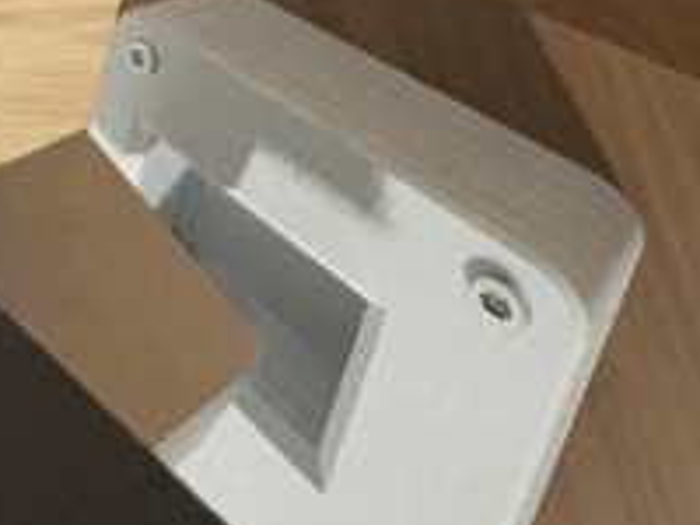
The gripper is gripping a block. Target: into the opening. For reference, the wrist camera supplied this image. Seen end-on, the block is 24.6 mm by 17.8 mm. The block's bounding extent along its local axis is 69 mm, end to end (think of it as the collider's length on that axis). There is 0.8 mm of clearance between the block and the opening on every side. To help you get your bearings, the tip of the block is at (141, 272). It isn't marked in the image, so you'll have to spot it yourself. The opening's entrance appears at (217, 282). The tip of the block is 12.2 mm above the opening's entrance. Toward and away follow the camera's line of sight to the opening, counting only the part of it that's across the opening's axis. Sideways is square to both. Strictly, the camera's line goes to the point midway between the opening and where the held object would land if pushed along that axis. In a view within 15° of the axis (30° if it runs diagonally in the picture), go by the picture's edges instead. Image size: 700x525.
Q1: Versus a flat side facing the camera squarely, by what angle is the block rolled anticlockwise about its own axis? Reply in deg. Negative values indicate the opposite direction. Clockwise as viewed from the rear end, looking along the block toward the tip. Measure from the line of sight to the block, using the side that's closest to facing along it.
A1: 14
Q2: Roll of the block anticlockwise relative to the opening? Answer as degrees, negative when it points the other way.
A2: -13
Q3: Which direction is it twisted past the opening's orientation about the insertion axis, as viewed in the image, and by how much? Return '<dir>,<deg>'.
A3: clockwise,13
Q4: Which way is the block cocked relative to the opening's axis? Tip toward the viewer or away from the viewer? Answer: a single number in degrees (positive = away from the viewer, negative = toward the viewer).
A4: -6
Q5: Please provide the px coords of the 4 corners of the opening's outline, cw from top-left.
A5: (142, 137), (361, 308), (309, 461), (108, 262)
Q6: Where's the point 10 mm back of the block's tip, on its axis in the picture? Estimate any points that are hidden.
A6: (79, 312)
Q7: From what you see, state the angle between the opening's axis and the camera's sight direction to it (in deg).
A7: 41 degrees
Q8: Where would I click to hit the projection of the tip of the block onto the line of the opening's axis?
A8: (157, 324)
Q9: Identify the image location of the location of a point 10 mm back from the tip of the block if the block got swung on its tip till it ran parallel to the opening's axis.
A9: (84, 308)
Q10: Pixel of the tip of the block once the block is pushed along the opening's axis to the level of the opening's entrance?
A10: (201, 236)
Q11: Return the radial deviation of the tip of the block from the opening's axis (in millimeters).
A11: 4.7 mm
